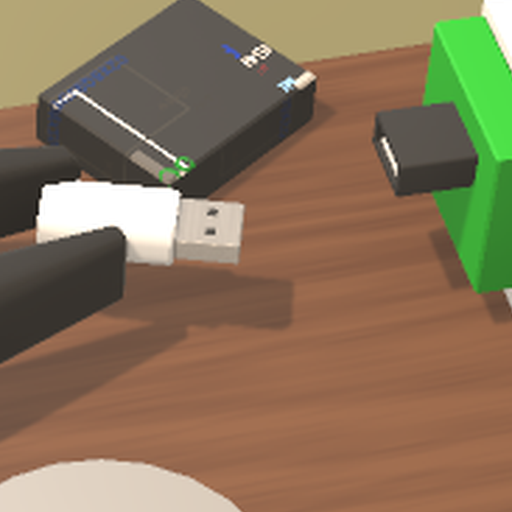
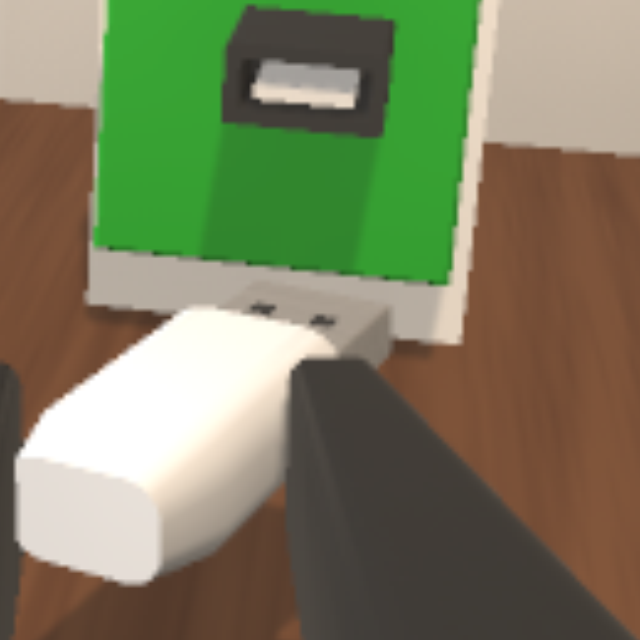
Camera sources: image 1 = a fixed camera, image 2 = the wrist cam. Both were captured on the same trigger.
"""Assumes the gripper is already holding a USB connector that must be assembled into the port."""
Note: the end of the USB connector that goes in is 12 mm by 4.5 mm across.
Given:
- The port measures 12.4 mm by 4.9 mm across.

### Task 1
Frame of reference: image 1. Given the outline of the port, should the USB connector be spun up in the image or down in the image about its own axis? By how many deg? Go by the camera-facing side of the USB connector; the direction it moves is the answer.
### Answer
3.7 deg down
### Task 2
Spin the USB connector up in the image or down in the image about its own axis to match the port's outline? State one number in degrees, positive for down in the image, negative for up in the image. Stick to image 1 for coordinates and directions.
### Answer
3.7
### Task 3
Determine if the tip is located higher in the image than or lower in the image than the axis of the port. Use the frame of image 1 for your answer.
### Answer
lower
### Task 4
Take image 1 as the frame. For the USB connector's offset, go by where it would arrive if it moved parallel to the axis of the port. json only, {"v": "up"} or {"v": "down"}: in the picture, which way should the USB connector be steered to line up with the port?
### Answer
{"v": "up"}
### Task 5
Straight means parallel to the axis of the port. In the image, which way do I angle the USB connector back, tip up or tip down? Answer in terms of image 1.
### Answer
Tip up
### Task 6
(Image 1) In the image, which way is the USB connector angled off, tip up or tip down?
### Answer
Tip down
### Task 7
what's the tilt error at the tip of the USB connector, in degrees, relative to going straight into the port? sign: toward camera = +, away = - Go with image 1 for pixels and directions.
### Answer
+15.0°
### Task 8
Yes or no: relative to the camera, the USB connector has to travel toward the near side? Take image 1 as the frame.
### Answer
Yes
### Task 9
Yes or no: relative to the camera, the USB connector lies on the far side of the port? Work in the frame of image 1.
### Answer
Yes
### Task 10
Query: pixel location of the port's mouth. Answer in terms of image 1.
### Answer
(386, 154)
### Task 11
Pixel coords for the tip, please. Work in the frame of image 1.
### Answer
(241, 233)
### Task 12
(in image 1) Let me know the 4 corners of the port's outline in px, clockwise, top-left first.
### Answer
(378, 122), (397, 168), (395, 187), (375, 141)
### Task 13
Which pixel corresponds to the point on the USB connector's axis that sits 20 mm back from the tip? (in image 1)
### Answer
(133, 224)
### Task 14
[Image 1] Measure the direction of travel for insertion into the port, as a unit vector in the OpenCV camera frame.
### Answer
[0.95, -0.14, 0.27]
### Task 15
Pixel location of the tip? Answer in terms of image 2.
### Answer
(322, 316)
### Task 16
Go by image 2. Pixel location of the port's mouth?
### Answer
(304, 90)
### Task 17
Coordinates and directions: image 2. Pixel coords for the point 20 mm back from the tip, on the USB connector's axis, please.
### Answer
(207, 414)
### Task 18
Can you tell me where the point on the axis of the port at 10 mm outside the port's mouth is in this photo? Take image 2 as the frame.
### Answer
(295, 120)
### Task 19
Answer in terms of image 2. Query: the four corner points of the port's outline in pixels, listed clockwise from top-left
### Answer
(240, 58), (372, 71), (368, 122), (237, 108)
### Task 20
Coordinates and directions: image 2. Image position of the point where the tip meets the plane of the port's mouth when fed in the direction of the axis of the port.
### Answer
(344, 201)
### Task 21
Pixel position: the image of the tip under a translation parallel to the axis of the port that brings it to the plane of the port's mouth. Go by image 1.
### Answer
(388, 212)
